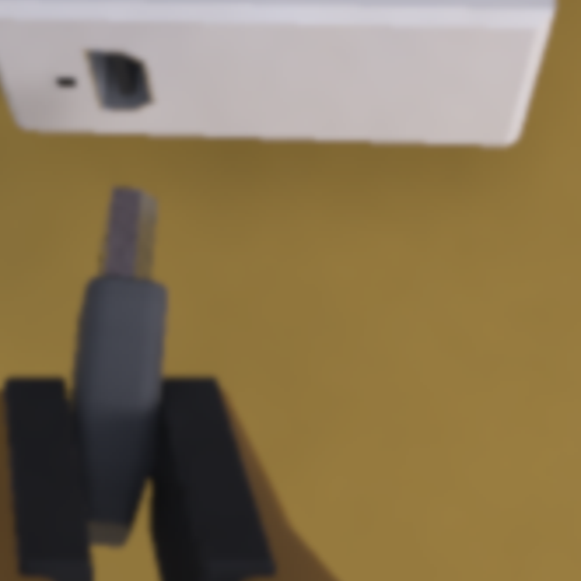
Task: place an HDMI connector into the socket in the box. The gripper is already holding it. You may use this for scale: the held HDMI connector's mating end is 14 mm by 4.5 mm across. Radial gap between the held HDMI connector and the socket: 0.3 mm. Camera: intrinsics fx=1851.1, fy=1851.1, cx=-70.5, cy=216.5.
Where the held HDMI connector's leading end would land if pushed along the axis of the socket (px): (139, 85)
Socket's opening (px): (121, 81)
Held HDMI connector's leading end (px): (129, 214)
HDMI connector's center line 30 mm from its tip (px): (102, 522)
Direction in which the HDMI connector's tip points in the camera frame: [0.12, -0.93, 0.35]
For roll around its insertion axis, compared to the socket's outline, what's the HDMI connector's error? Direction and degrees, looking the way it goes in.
Clockwise 11°
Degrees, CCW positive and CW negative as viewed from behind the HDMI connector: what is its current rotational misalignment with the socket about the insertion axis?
-11°
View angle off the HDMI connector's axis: 69°
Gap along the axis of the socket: 13 mm
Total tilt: 3°
